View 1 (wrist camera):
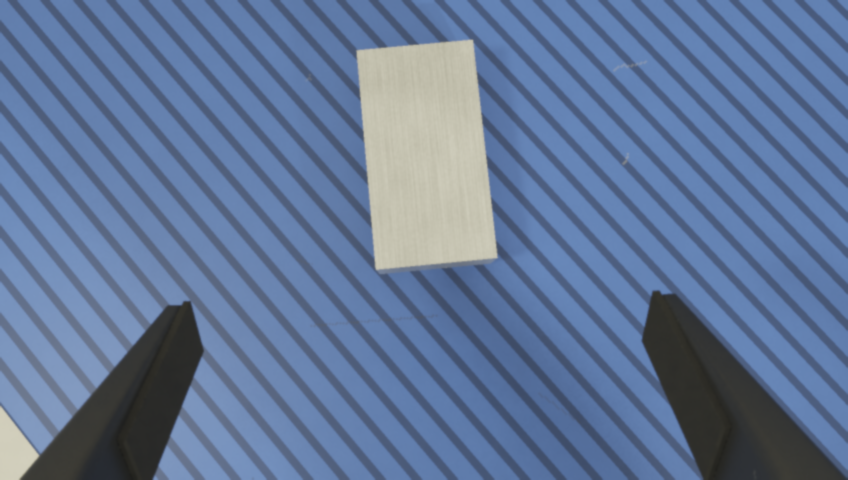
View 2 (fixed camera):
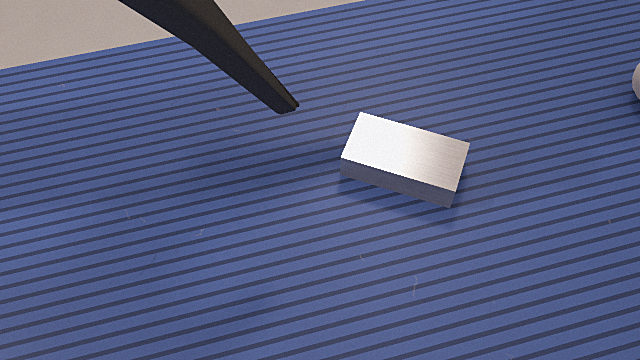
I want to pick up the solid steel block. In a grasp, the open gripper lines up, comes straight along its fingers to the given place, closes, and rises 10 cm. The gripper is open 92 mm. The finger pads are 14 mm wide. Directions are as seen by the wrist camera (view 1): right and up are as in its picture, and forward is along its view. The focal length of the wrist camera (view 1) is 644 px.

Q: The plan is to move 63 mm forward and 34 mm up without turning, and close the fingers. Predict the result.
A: It slips out as the fingers close.

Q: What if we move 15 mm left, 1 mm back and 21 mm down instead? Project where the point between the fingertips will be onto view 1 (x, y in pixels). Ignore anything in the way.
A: (349, 426)
